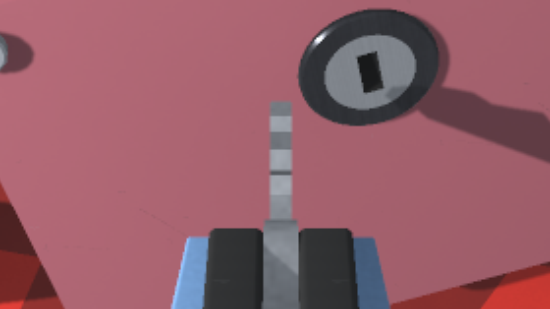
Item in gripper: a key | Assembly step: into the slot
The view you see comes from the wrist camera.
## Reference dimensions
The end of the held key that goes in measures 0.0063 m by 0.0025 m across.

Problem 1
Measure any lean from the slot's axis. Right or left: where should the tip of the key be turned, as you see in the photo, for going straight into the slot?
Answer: left

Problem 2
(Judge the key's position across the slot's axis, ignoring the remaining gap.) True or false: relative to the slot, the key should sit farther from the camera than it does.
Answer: True

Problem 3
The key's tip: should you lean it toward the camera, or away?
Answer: away

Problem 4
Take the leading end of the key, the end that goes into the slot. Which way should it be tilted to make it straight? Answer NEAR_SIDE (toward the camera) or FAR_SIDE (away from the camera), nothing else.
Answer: FAR_SIDE

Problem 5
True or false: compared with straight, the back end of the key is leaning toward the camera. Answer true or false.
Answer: false

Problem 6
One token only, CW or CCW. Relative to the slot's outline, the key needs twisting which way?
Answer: CCW

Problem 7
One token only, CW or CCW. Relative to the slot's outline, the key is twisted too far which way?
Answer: CW

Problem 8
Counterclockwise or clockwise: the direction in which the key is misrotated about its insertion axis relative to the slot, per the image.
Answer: clockwise

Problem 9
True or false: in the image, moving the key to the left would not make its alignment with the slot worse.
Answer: False
